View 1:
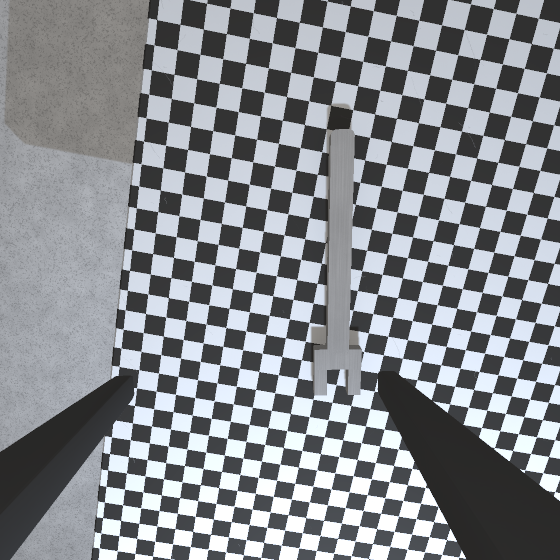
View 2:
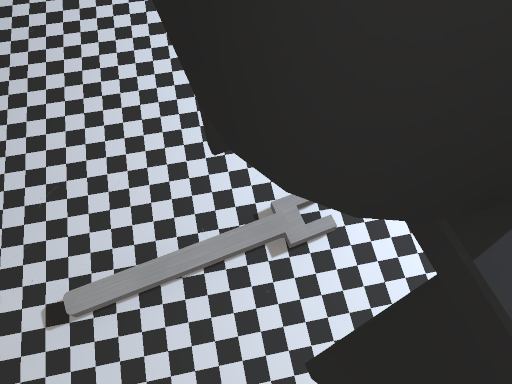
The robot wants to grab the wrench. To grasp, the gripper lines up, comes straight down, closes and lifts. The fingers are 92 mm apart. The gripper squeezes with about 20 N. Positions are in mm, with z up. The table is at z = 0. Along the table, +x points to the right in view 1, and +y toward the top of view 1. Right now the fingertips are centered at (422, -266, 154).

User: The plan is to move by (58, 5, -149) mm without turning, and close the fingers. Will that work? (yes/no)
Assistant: yes

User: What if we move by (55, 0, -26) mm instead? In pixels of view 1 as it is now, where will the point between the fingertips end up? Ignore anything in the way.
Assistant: (381, 356)

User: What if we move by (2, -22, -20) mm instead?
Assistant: (264, 408)
